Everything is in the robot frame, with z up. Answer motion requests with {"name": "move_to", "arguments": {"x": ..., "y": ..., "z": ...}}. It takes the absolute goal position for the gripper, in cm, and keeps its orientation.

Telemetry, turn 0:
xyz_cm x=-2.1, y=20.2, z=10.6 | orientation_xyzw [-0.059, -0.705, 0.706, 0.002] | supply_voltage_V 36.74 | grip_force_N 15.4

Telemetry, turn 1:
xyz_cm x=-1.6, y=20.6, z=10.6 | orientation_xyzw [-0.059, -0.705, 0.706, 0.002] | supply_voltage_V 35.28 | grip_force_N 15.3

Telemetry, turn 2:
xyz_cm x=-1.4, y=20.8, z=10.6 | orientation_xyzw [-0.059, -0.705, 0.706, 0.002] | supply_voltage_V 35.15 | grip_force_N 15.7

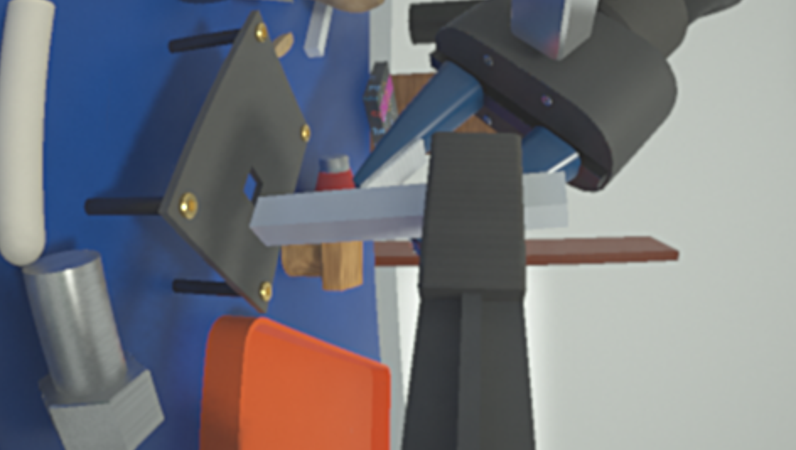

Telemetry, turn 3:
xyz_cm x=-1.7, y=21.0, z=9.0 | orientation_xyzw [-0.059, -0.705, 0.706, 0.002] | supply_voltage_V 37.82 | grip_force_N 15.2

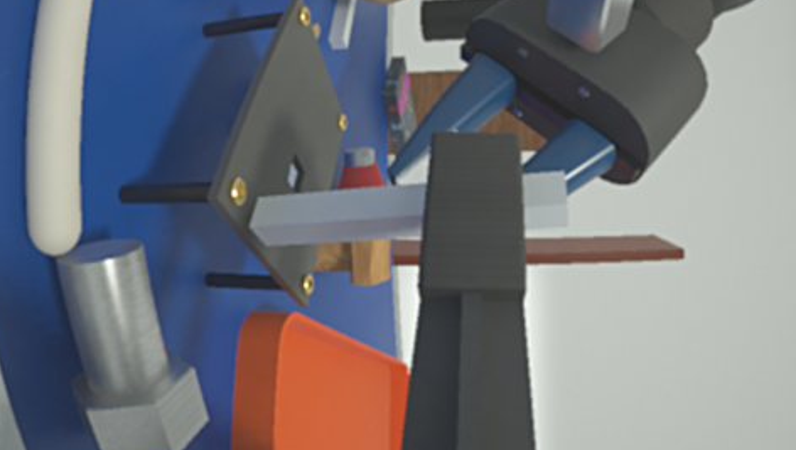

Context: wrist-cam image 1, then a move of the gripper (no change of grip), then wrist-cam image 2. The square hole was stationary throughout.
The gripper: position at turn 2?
x=-1.4, y=20.8, z=10.6
